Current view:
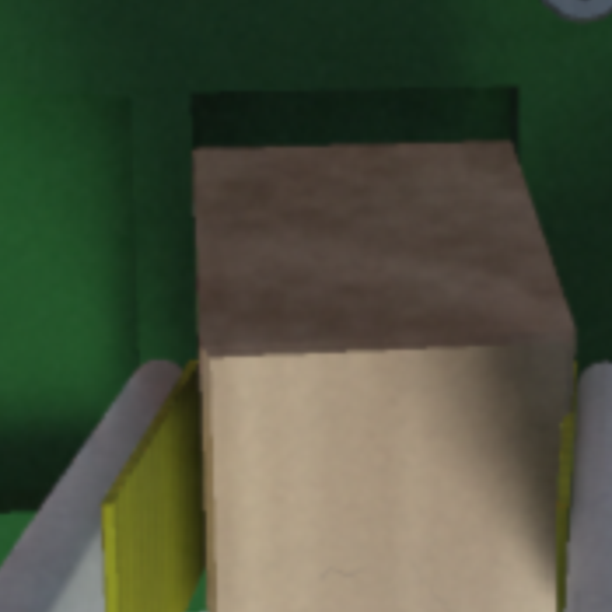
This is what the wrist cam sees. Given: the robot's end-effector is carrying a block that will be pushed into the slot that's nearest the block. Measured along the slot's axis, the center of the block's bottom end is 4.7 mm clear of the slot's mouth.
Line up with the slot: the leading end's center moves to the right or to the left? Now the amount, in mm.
right, 1.0 mm
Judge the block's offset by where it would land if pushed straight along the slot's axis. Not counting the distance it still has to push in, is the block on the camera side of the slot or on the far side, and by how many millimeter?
On the far side, 0.8 mm.
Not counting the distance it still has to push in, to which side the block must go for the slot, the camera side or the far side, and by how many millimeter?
To the camera side, 0.8 mm.
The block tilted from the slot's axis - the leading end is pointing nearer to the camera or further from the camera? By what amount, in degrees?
nearer, 12°
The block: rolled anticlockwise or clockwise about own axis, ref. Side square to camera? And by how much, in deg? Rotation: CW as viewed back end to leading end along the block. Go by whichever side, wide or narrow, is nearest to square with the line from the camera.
clockwise, 8°
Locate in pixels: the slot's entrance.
[360, 295]
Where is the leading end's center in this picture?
[353, 328]
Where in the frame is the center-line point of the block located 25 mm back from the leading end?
[385, 523]
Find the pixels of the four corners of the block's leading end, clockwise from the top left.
[200, 153], [502, 145], [492, 488], [210, 504]
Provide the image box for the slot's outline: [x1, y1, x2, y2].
[190, 85, 519, 503]
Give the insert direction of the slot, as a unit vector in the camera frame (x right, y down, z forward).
[-0.19, -0.21, 0.96]
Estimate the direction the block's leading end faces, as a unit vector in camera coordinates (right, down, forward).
[-0.19, -0.41, 0.89]
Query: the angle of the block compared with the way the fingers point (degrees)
16°
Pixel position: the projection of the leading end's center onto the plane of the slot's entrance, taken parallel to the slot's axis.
[348, 310]
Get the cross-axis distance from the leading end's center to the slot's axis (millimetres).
1.3 mm
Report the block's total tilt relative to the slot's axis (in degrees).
12°
